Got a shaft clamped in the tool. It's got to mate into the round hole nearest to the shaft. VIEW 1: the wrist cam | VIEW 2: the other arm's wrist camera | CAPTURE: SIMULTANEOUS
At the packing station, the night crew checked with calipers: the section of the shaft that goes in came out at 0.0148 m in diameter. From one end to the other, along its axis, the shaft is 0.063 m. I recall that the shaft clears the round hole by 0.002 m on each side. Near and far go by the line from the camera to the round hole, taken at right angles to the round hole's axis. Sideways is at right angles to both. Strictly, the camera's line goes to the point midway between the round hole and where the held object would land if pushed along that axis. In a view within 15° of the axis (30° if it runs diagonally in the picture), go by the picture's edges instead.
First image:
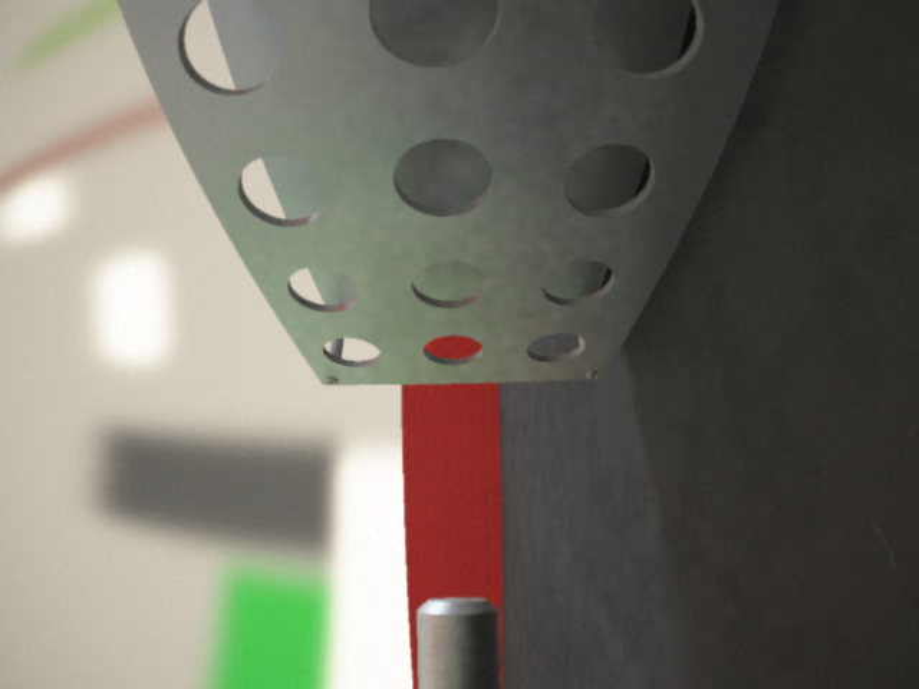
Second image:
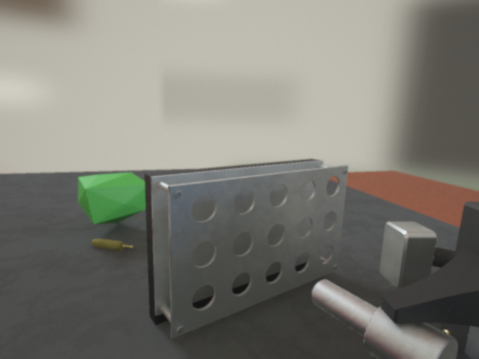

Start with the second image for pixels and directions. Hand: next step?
It's lined up and straight, so push it straight in.
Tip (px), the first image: [457, 599]
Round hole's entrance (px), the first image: [449, 286]
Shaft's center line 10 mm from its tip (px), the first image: [458, 650]
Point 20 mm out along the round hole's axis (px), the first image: [450, 357]
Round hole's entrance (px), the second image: [243, 244]
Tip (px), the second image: [318, 290]
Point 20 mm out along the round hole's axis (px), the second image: [260, 254]
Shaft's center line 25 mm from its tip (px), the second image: [358, 314]
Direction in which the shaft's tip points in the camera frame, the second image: [-0.57, -0.19, 0.80]
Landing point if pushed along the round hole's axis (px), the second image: [243, 245]
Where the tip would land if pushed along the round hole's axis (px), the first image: [453, 286]
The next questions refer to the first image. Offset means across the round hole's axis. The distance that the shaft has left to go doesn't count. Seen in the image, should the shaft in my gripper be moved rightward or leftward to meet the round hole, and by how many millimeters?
Leftward, 1 mm
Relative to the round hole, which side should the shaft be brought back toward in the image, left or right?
Left
